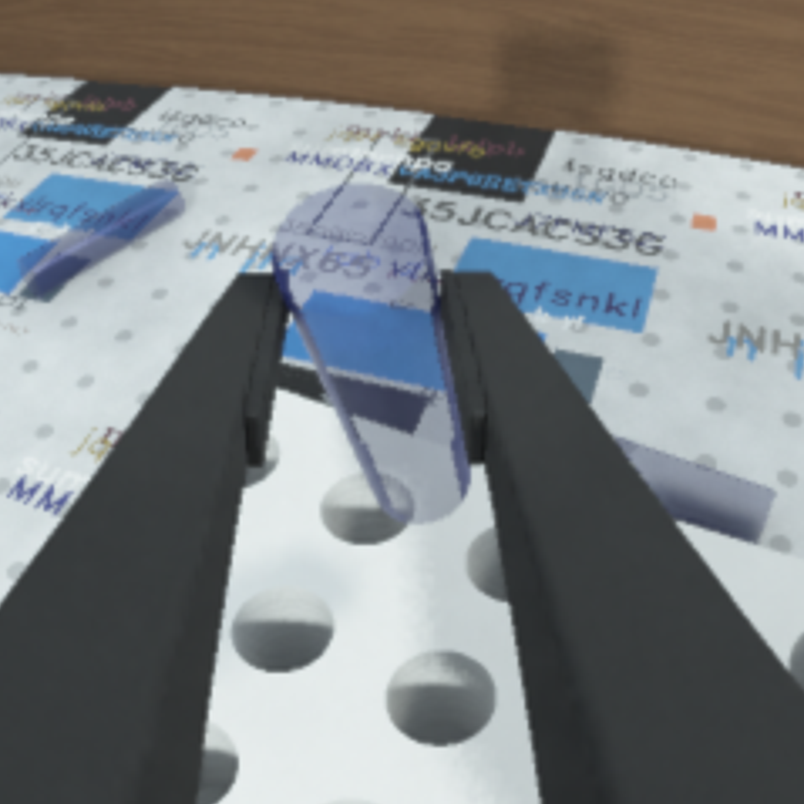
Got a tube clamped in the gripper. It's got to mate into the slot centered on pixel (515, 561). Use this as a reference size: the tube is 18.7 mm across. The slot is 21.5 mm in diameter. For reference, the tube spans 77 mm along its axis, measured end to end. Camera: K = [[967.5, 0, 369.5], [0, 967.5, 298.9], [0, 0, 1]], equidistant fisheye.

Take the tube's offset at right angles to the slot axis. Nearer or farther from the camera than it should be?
nearer

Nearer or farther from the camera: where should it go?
farther

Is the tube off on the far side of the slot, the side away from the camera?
No

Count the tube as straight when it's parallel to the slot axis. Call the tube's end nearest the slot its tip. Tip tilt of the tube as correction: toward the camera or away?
As correction, the tip should be tilted 21° toward the camera.

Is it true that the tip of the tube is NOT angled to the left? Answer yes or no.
yes

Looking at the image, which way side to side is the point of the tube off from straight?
Right

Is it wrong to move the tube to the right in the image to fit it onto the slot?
No

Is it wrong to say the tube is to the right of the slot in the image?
Yes

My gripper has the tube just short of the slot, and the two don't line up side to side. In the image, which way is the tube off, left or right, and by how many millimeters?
Left, 18.8 mm
